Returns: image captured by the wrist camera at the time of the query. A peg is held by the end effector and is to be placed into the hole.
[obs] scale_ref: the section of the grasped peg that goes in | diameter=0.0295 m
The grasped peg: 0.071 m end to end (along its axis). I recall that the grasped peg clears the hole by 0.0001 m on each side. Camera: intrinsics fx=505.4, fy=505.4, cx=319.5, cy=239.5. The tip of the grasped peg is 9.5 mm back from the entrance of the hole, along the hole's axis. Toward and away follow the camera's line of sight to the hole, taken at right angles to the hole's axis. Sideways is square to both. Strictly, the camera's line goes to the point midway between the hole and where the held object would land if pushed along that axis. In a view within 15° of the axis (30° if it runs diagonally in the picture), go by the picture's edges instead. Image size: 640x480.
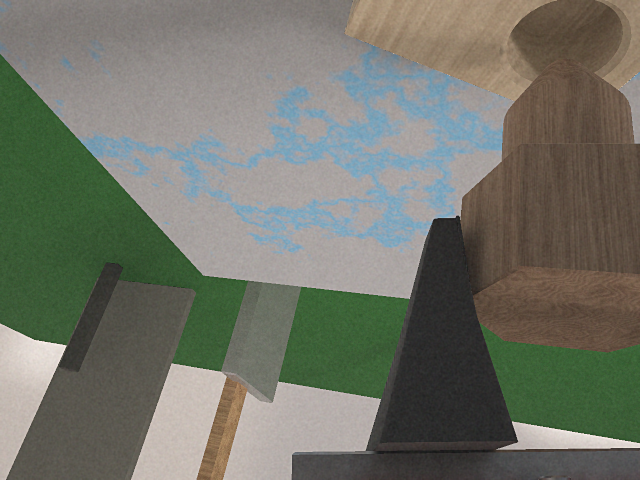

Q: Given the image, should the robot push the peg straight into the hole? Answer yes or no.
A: Yes. It's lined up and straight, so push it straight in.
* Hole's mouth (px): (562, 49)
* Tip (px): (562, 73)
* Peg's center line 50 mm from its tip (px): (567, 230)
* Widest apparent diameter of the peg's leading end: 42 px
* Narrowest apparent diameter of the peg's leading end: 27 px
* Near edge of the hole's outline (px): (561, 3)
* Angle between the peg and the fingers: 12 degrees
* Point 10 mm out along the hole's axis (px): (562, 74)
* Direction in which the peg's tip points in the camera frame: [0.20, -0.87, 0.46]
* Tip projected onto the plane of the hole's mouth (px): (562, 49)
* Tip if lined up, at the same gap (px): (562, 73)
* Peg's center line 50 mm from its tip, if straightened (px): (565, 230)
